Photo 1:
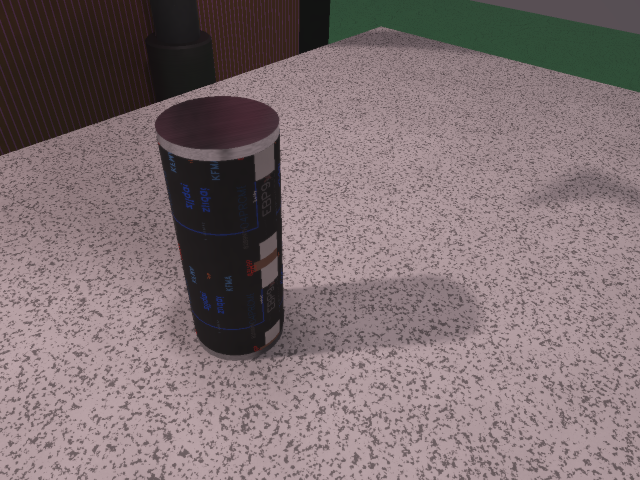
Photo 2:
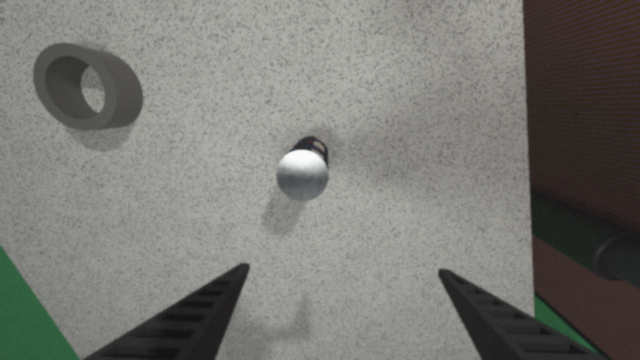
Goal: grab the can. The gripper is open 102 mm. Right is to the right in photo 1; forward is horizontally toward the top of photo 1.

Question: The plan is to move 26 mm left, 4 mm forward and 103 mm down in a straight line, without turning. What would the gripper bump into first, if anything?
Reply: Nothing
